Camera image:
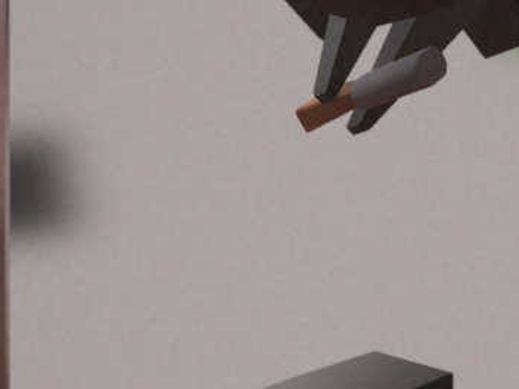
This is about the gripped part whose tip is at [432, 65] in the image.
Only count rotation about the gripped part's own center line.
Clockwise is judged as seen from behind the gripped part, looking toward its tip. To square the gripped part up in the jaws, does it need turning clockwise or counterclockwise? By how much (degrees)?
clockwise, 22°
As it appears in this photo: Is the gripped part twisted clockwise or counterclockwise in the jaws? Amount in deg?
clockwise, 22°
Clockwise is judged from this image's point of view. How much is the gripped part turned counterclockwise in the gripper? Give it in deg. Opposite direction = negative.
-22
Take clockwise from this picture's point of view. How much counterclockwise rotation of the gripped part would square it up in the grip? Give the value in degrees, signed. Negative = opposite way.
22
